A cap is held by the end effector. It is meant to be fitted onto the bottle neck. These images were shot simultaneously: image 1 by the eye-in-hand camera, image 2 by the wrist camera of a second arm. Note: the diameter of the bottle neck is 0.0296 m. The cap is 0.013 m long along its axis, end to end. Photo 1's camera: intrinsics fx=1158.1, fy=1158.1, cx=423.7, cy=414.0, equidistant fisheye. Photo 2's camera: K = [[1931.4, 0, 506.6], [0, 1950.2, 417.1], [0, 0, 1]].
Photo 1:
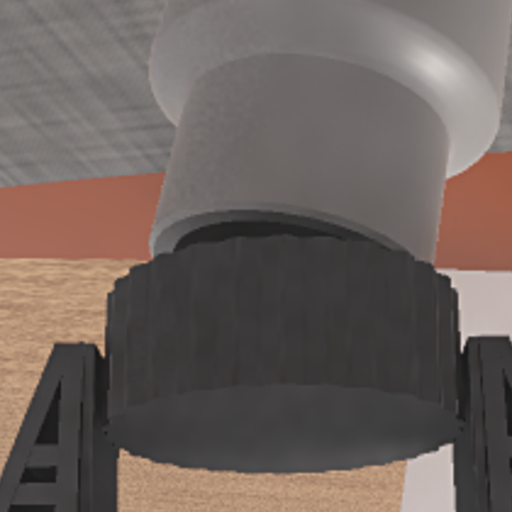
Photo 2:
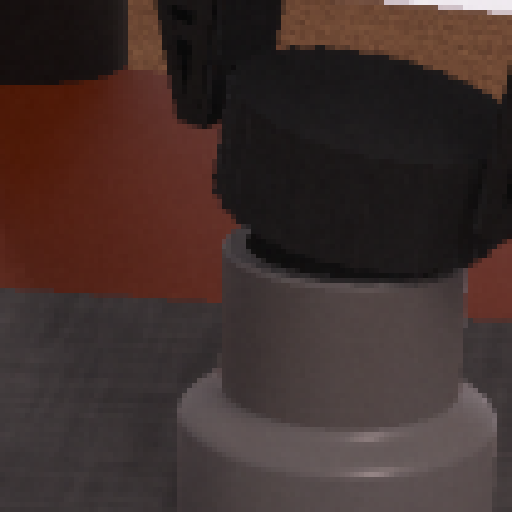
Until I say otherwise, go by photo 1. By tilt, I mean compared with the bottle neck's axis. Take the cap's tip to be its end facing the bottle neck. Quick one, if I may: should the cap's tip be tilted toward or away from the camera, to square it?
Away
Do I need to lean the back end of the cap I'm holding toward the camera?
Yes.
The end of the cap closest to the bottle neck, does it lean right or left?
It leans left.
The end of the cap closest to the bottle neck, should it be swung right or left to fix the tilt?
It should be swung right.
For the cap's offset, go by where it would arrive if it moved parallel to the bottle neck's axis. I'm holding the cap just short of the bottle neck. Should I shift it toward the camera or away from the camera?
I should shift it away from the camera.
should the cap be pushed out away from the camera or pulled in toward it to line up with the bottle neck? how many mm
pushed out away from the camera, 2.2 mm
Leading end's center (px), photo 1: (282, 306)
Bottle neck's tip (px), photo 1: (287, 276)
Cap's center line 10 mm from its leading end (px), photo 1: (283, 402)
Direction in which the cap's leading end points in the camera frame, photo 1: [-0.04, -0.97, 0.26]
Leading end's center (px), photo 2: (357, 207)
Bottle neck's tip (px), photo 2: (346, 245)
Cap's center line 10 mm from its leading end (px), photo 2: (373, 129)
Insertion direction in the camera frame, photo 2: [-0.07, 0.92, 0.38]
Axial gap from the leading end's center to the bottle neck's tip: 4.3 mm
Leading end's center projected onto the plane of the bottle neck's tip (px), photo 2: (356, 241)
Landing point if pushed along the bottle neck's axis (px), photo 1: (289, 267)
